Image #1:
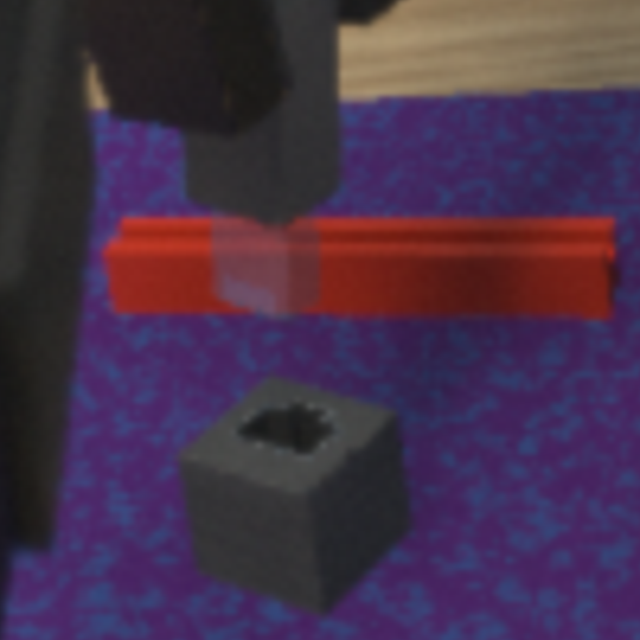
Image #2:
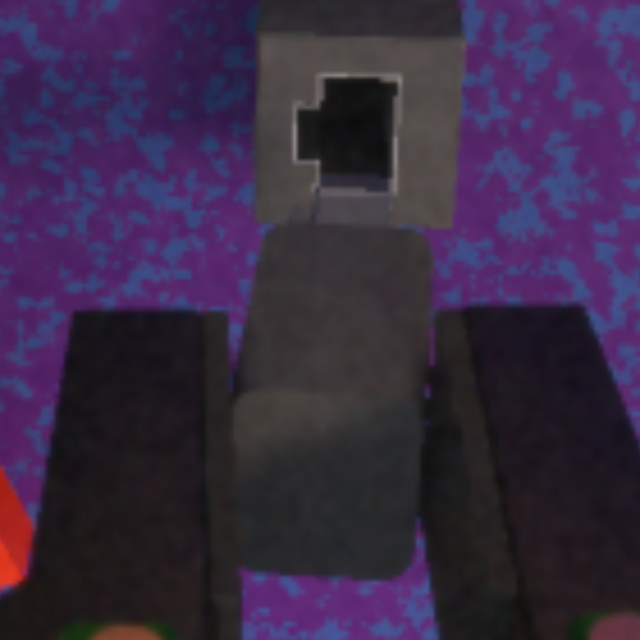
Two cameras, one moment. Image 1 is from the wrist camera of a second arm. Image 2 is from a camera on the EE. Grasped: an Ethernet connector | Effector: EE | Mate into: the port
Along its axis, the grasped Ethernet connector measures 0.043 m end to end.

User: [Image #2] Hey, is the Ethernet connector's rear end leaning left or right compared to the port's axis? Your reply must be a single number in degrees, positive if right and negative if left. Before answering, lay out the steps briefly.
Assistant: Tip at [353, 233]
30 mm back along its center line: [334, 399]
If it were straight, that would be at [360, 422]
The difference has a component of 25.6 px left
At about 12.89 px/mm, that's 25.6 / 12.89 = 2.0 mm
Its rear end leans asin(2.0 / 30) = 4° that way, so its tip points right
So: -4

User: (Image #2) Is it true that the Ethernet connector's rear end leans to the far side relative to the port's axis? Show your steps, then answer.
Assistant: If it were straight, the Ethernet connector would be seen about 29° from end-on
It's seen about 25° from end-on
Its rear end leans 29 - 25 = 4° to the near side, so its tip points to the far side
So: No
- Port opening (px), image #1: [287, 430]
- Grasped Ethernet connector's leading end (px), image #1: [267, 300]
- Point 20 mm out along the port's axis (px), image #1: [266, 296]
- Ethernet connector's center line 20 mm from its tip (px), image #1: [262, 157]
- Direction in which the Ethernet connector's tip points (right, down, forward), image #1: [0.02, 0.94, 0.35]
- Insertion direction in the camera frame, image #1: [0.12, 0.92, 0.37]
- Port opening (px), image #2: [357, 134]
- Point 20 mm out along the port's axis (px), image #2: [362, 235]
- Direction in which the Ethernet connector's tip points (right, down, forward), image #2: [0.12, -0.44, 0.89]
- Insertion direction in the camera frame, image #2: [0.05, -0.51, 0.86]
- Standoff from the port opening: 18.9 mm
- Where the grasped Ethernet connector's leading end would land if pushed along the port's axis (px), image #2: [349, 139]
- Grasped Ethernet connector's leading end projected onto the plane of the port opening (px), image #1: [287, 427]
